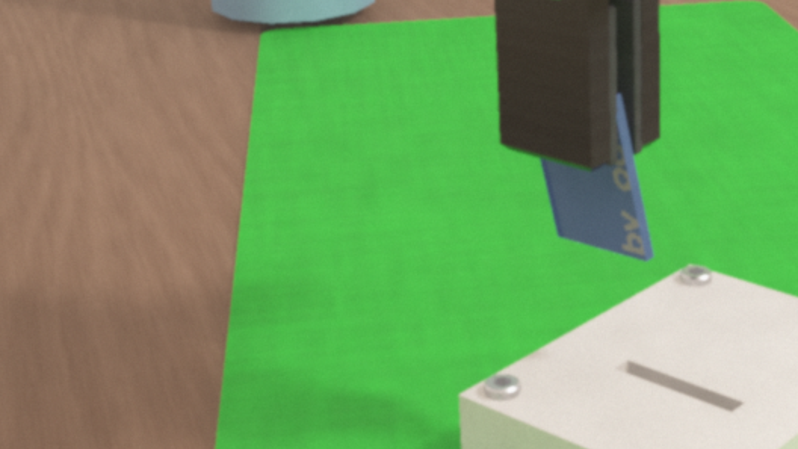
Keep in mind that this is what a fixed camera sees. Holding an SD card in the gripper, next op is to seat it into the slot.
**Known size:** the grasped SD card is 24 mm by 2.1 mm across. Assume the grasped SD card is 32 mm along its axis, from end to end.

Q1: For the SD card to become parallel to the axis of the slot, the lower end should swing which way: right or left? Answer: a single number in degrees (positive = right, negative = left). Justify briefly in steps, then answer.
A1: Lower end at (604, 247)
10 mm back along its center line: (594, 198)
If it were straight, that would be at (603, 196)
The difference has a component of 9.7 px left
At about 5.45 px/mm, that's 9.7 / 5.45 = 1.8 mm
Its back end leans asin(1.8 / 10) = 10° that way, so its lower end points right
Answer: -10
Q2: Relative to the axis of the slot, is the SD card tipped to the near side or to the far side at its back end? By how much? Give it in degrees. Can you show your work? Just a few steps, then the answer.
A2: Lower end at (604, 247)
10 mm back along its center line: (594, 198)
If it were straight, that would be at (603, 196)
The difference has a component of 0.9 px to the near side
At about 2.03 px/mm, that's 0.9 / 2.03 = 0.4 mm
Its back end leans asin(0.4 / 10) = 2° that way, so its lower end points to the far side
Answer: Near side, 2 degrees
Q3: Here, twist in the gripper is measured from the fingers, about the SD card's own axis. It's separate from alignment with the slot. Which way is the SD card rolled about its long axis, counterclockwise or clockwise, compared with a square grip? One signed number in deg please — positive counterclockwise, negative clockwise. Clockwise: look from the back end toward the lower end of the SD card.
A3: -8
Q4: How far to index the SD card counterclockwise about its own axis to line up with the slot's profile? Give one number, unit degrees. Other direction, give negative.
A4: 7
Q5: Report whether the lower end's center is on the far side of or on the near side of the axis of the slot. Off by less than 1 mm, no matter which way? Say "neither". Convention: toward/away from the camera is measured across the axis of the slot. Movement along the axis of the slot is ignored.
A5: Far side
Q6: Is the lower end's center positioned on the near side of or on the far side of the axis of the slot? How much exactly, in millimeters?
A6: Far side, 15.6 mm
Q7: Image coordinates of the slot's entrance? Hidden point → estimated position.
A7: (678, 385)
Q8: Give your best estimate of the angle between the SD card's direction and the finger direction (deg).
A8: 11 degrees
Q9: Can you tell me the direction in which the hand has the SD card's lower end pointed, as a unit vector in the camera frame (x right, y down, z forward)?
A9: [0.19, 0.92, 0.33]
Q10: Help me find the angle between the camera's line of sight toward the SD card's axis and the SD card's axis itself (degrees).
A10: 65 degrees
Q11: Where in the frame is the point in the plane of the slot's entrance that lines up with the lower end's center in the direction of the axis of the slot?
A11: (606, 345)
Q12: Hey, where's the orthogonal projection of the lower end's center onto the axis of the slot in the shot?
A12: (678, 282)
